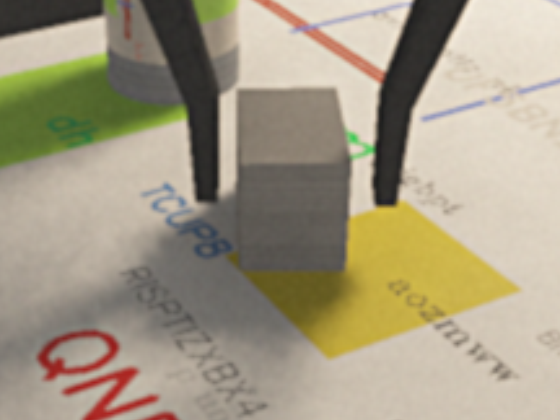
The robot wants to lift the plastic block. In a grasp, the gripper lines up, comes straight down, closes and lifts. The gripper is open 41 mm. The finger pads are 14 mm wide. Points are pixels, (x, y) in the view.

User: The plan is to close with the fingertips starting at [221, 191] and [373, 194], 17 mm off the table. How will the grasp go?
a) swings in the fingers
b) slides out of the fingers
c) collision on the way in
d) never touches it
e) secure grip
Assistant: e
